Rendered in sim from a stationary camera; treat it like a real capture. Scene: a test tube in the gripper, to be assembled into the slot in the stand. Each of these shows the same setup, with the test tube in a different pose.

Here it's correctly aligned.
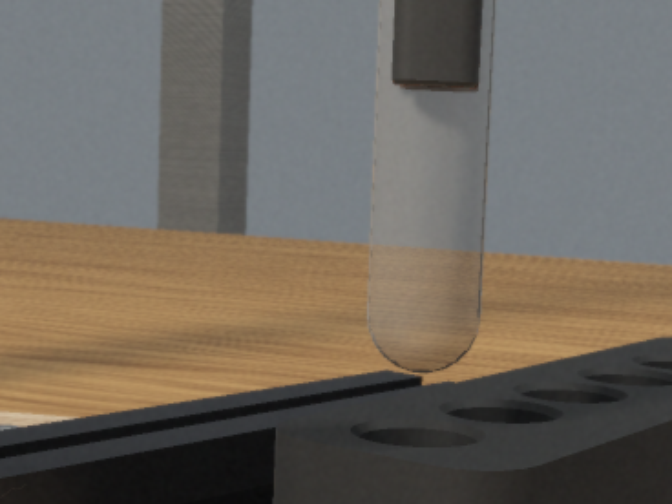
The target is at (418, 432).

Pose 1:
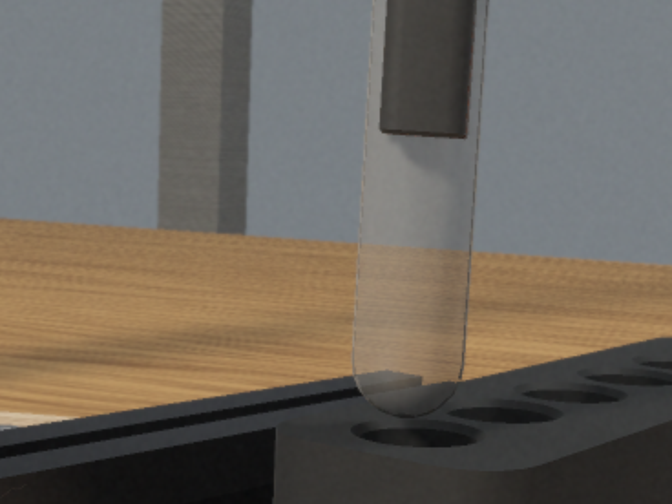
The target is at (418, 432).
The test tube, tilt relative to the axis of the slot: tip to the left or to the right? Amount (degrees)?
left, 1°
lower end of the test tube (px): (404, 416)
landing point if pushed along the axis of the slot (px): (403, 431)
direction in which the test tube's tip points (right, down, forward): [-0.06, 0.99, 0.12]

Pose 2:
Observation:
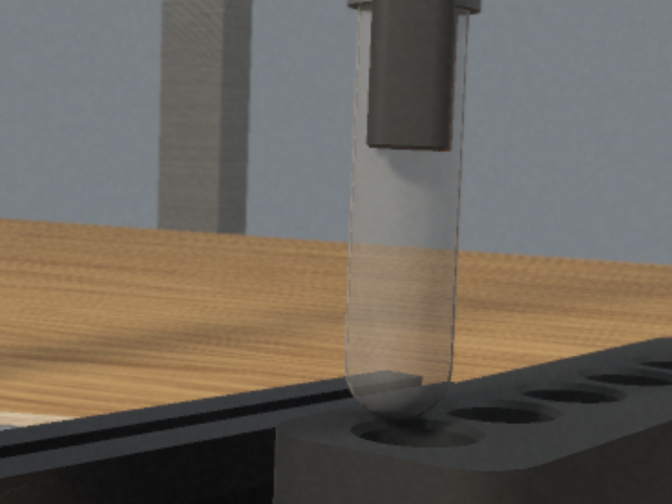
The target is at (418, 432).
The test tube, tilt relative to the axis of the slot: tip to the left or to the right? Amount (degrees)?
0°
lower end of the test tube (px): (396, 418)
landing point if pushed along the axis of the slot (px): (396, 419)
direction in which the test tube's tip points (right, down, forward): [-0.04, 0.99, 0.11]

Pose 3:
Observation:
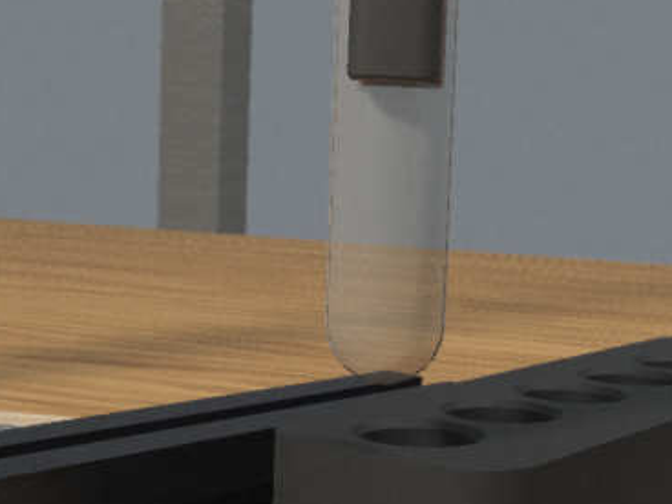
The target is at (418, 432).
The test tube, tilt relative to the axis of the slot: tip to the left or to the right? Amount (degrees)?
0°
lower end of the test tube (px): (383, 382)
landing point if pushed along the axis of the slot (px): (380, 446)
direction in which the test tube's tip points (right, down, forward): [-0.04, 0.99, 0.12]

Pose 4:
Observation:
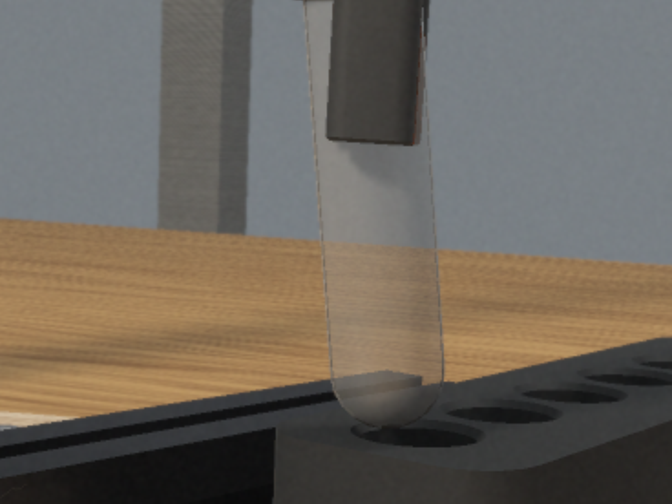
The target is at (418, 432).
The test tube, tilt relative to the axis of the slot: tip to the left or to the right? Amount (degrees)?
right, 6°
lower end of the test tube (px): (391, 426)
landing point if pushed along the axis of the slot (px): (391, 435)
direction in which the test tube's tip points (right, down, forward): [0.06, 0.99, 0.13]

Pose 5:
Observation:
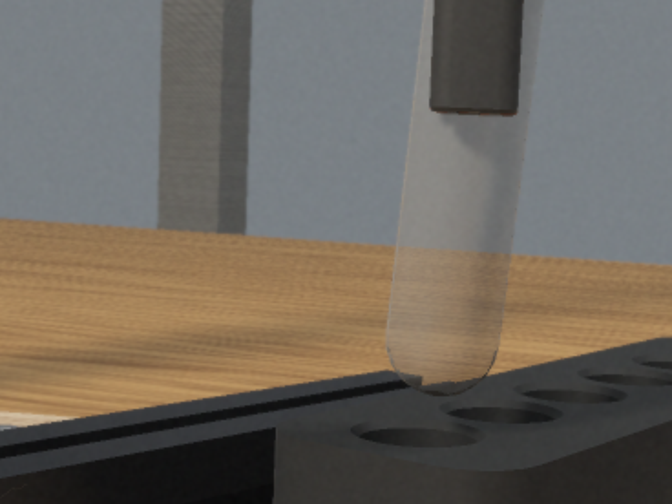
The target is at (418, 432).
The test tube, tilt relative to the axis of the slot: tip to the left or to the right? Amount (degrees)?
left, 4°
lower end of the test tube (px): (435, 393)
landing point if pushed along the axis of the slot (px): (433, 433)
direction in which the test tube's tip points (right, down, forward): [-0.12, 0.97, 0.19]

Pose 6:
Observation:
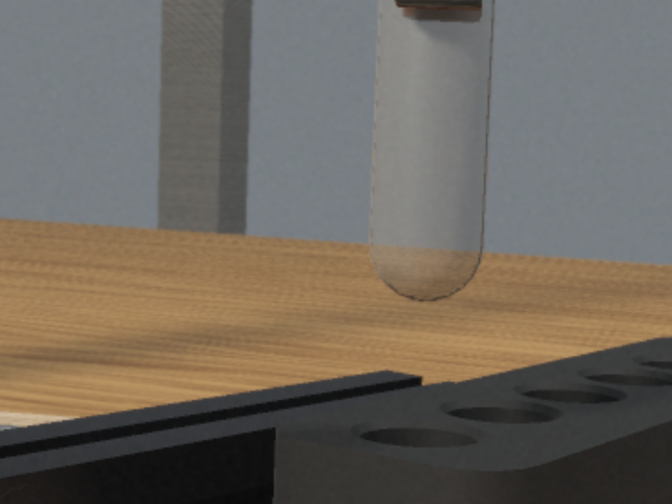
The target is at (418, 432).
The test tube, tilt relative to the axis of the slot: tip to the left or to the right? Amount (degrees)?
0°
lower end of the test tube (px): (423, 300)
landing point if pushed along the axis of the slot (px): (417, 434)
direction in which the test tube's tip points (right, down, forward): [-0.04, 1.00, 0.07]

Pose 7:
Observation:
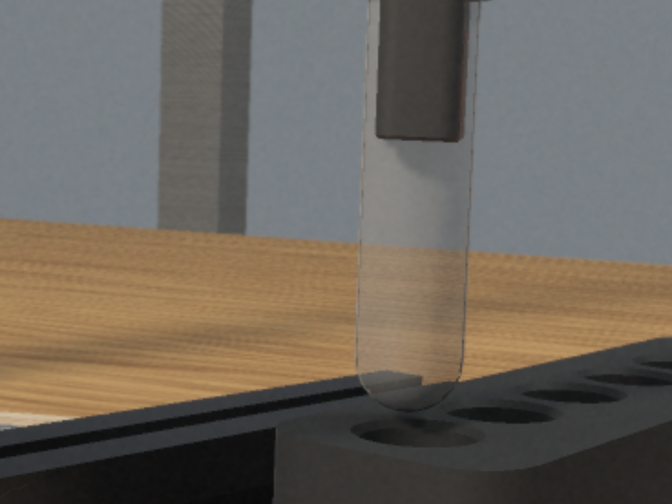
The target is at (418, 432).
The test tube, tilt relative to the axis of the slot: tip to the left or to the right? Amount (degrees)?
0°
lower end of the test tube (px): (406, 410)
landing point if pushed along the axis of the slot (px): (406, 421)
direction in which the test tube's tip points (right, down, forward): [-0.04, 0.99, 0.14]
